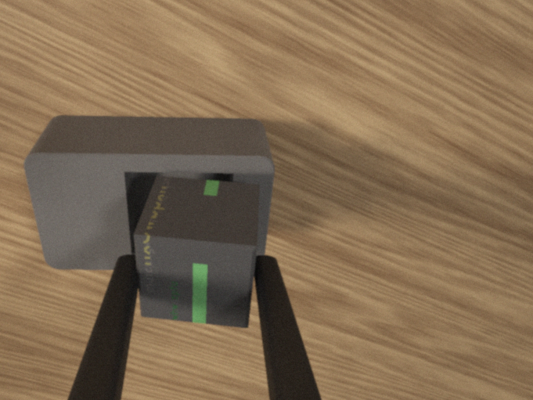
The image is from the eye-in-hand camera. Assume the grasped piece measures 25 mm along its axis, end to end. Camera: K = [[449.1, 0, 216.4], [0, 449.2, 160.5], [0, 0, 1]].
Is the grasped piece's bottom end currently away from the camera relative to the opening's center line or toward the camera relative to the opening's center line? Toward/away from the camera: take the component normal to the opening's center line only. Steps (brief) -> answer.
Leading end at x=207, y=218, opening at x=179, y=215
Gap along the axis ≈ 3.1 mm
Pushed straight in, it lands at x=207, y=211
Its miss has a component of 5.0 px toward the camera
Scale that way ≈ 2.81 px/mm
Offset = 5.0 / 2.81 = 1.8 mm
So: toward

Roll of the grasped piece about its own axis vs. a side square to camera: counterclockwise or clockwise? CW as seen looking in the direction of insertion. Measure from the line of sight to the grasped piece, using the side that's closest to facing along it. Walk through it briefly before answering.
Across its leading end, its midline runs from x=162, y=214 to x=252, y=222
Square to the camera, that would run from x=162, y=209 to x=251, y=227
So it's rolled about 7° counterclockwise
So: counterclockwise
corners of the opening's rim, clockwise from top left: x=124, y=171, x=233, y=173, x=228, y=254, x=131, y=253
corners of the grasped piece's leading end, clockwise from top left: x=160, y=176, x=256, y=185, x=249, y=256, x=163, y=247
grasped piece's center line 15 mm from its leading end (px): x=199, y=256
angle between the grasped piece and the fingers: 8°
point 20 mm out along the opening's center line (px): x=176, y=266
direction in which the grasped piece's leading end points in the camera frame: [0.10, -0.52, 0.84]
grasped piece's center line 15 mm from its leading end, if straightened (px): x=207, y=256
